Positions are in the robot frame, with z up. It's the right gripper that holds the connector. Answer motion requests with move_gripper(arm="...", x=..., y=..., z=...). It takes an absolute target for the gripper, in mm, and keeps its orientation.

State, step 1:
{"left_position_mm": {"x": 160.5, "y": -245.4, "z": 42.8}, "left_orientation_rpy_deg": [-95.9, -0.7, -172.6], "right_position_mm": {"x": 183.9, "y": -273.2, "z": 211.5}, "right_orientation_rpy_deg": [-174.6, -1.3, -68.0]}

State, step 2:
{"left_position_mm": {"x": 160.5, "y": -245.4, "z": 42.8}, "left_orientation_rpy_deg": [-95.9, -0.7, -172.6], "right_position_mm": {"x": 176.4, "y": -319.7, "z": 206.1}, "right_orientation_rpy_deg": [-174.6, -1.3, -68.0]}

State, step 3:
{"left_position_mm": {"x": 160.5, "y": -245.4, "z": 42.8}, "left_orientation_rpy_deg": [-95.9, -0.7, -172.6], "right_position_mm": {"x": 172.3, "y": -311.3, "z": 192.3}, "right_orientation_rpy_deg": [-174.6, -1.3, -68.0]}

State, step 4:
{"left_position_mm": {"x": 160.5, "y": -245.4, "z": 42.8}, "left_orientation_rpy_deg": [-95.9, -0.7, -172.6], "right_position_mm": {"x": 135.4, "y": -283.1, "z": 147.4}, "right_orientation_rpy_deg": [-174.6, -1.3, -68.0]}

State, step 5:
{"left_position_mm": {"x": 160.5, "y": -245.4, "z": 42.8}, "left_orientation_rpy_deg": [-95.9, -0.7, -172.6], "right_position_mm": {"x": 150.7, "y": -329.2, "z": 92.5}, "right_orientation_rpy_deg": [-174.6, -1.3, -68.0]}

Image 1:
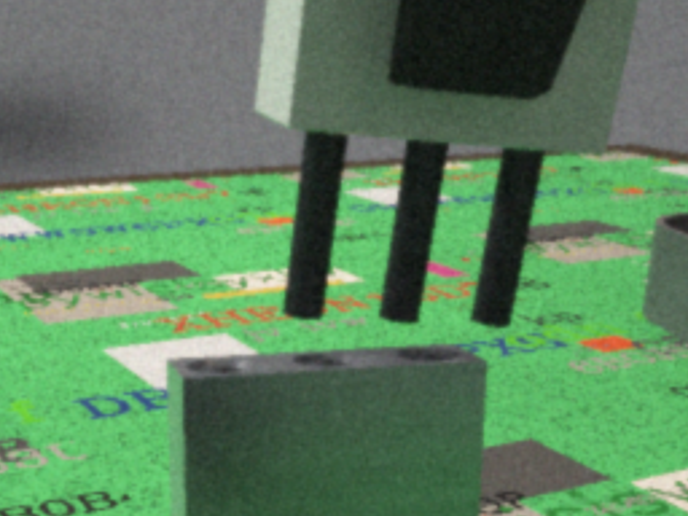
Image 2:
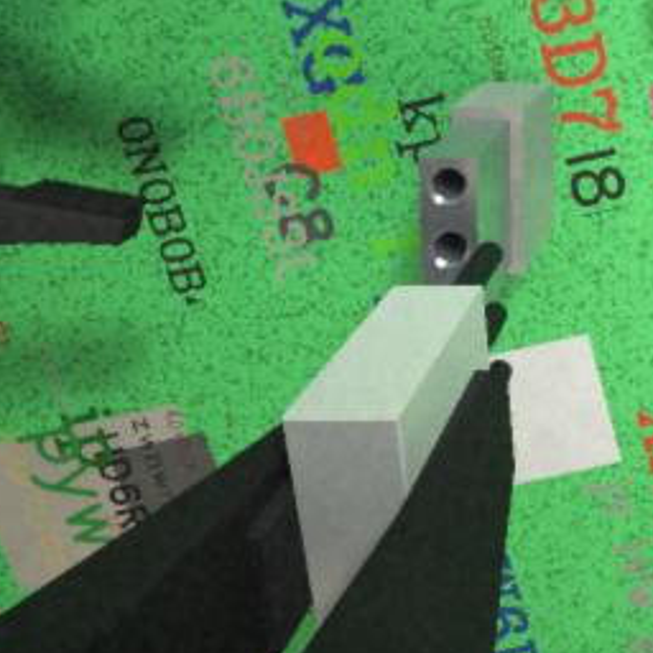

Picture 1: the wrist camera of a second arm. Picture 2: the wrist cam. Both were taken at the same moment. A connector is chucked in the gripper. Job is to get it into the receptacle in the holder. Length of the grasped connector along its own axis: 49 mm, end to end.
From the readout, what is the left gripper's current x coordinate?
160.5 mm
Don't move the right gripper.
move_gripper(arm="right", x=150.7, y=-329.2, z=92.5)
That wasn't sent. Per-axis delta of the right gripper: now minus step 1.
{"x": -33.2, "y": -56.0, "z": -119.0}
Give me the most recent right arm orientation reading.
[-174.6, -1.3, -68.0]
